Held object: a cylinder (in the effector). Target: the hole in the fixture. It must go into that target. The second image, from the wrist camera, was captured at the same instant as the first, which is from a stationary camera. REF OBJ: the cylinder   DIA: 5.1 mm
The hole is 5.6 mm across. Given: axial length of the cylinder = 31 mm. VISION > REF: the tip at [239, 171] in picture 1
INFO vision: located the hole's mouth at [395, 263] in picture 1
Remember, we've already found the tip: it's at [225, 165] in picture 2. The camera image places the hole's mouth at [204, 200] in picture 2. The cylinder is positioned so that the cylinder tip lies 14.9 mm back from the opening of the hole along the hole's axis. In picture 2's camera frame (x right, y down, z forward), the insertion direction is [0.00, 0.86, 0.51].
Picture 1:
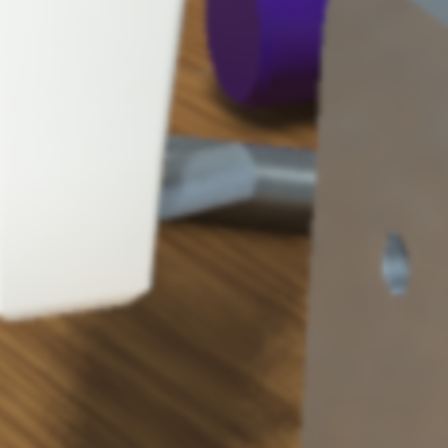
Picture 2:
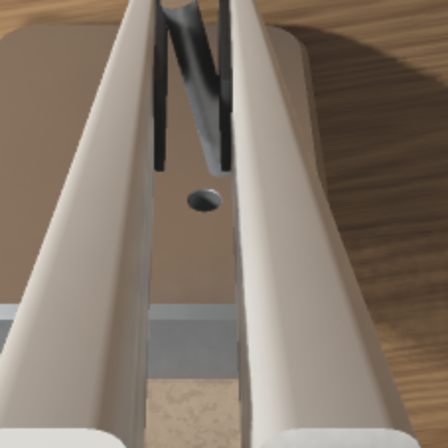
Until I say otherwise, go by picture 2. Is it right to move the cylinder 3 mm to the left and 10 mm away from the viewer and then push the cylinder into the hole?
No. Tilt the cylinder's tail end 13° to the right, pivoting on its tip. Then make that move, and guide it straight in.
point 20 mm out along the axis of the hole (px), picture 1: [196, 294]
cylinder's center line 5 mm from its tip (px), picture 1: [194, 182]
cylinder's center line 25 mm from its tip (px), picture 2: [187, 32]
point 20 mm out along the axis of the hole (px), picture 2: [204, 101]
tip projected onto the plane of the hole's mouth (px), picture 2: [223, 239]
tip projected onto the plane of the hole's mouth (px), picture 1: [389, 149]
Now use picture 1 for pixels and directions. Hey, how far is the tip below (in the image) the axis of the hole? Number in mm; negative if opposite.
-10
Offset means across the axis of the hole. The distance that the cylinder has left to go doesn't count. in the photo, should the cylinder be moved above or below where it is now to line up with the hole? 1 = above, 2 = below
2
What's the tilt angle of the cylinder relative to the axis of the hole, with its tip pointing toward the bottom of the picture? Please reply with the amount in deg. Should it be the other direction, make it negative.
-5
